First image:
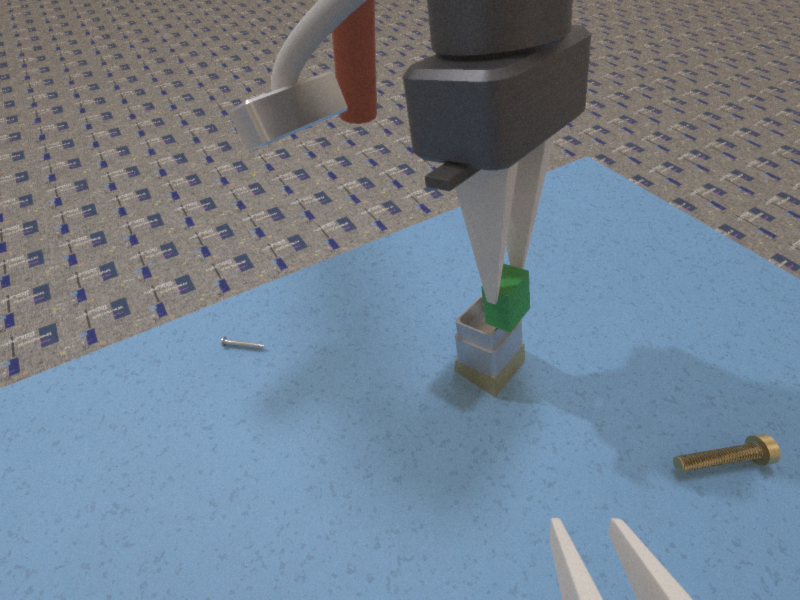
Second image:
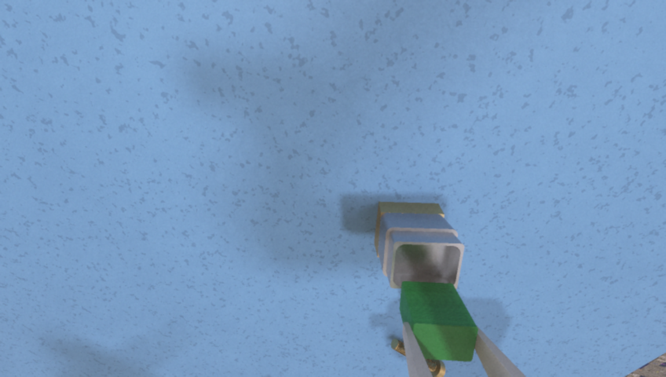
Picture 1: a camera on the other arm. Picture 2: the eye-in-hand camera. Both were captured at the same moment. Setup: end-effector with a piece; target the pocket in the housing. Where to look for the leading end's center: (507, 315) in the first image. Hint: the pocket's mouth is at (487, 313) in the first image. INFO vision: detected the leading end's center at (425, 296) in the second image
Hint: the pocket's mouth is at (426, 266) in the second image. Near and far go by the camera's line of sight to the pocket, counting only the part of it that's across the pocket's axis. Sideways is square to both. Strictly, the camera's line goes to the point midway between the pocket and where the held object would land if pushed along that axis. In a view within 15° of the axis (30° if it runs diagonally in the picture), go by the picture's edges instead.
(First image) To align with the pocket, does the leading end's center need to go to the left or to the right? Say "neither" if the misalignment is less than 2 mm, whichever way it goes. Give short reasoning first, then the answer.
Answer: Leading end at (507, 315), pocket at (487, 313)
Gap along the axis ≈ 4.5 mm
Pushed straight in, it lands at (508, 320)
Its miss has a component of 20.4 px to the right
Scale that way ≈ 1.48 px/mm
Offset = 20.4 / 1.48 = 13.8 mm
Answer: Left

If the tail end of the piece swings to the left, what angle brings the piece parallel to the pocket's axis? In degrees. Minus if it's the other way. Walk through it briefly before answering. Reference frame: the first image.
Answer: Leading end at (507, 315)
30 mm back along its center line: (505, 281)
If it were straight, that would be at (506, 279)
The difference has a component of 1.2 px to the left
At about 1.61 px/mm, that's 1.2 / 1.61 = 0.7 mm
Its tail end leans asin(0.7 / 30) = 1° that way, so its leading end points to the right
Answer: -1

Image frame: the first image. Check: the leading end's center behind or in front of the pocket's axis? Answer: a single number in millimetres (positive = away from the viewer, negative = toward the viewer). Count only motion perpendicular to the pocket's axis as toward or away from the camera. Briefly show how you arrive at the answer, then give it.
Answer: The first image: leading end at (507, 315), pocket at (487, 313)
The second image: leading end at (425, 296), pocket at (426, 266)
Let g be the gap along the axis, d the offset away from the first image's camera, and s the offset to the right in the first image
s ≈ 13.8 mm
In the first image it looks -2.5 mm out along the axis: 0.76 g + 0.65 d - 0.02 s = -2.5
In the second image it looks -7.9 mm across the axis (right is positive): 1.0 d + 0.06 s = -7.9
Solving: g = 4.5 mm, d = -8.7 mm
Answer: -8.7

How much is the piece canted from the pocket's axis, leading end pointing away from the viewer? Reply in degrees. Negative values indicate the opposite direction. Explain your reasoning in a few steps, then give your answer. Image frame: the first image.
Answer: If it were straight, the piece would be seen about 49° from end-on
It's seen about 47° from end-on
Its tail end leans 49 - 47 = 2° toward the viewer, so its leading end points away from the viewer
Answer: 2
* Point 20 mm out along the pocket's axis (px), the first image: (485, 290)
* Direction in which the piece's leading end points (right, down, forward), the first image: [0.20, 0.76, 0.62]
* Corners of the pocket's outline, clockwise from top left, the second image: (396, 243), (461, 246), (454, 288), (392, 286)
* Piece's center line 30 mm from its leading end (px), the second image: (442, 340)
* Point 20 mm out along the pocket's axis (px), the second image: (438, 289)
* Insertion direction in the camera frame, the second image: [0.04, -0.30, 0.95]
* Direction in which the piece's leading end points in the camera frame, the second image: [0.08, -0.29, 0.95]
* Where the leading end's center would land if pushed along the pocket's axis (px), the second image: (423, 291)

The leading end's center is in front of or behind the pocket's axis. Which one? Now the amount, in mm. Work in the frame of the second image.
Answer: Behind, 14.6 mm
